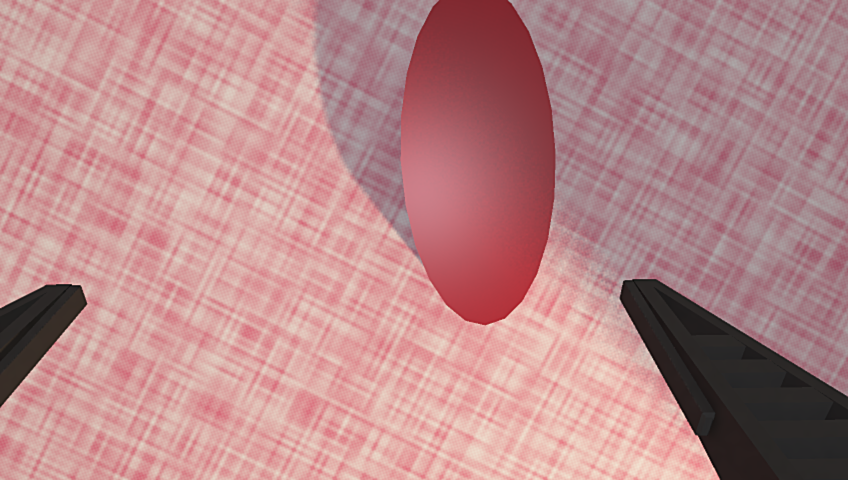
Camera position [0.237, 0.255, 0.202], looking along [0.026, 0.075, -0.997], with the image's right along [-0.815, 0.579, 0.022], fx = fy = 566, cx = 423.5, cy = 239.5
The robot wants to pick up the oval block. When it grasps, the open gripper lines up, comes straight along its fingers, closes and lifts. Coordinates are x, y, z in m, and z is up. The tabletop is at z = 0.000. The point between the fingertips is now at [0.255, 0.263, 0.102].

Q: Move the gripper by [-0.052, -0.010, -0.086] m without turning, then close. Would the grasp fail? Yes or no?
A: No

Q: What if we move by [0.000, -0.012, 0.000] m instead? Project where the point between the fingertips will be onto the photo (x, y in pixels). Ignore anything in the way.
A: [315, 235]

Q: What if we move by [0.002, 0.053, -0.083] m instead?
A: [470, 383]

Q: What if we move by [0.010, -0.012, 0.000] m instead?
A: [270, 270]
